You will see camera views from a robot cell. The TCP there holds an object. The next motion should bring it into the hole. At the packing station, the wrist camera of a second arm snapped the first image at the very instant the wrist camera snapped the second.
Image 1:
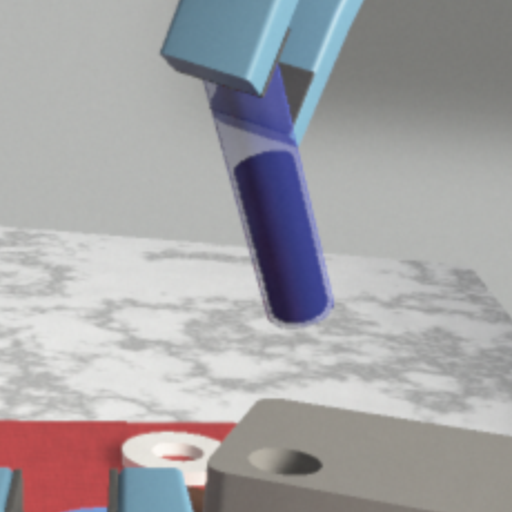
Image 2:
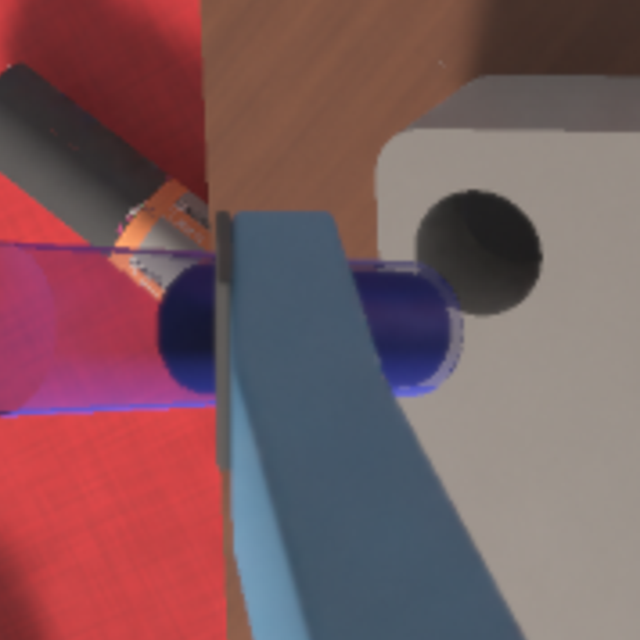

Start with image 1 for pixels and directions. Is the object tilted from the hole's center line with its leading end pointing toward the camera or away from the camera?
Away

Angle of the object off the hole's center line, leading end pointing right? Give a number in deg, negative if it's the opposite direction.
17

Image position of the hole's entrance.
(285, 461)

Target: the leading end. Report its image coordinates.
(301, 312)

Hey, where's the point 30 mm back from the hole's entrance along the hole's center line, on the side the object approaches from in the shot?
(297, 338)

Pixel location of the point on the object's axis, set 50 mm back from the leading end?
(249, 108)

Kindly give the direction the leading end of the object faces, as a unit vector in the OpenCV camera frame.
[0.28, 0.83, 0.48]

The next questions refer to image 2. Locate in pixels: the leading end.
(411, 328)

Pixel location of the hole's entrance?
(477, 253)

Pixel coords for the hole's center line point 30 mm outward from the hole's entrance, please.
(425, 313)

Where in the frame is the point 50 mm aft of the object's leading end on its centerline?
(118, 328)

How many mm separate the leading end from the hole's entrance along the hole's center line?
36 mm

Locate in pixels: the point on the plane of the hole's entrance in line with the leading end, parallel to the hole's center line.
(476, 254)

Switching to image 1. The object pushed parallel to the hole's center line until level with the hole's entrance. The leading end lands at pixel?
(285, 461)

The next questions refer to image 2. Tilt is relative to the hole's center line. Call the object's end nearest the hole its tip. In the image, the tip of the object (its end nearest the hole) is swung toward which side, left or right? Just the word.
right
